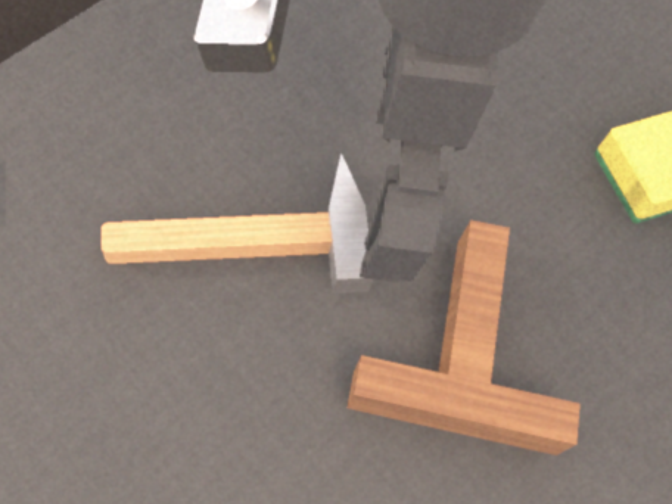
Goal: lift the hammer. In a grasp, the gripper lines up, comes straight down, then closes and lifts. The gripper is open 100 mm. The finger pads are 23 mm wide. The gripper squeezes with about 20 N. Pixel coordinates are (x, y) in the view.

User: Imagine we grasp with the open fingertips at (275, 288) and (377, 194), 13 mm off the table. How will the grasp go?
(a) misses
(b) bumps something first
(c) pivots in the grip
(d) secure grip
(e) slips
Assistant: d
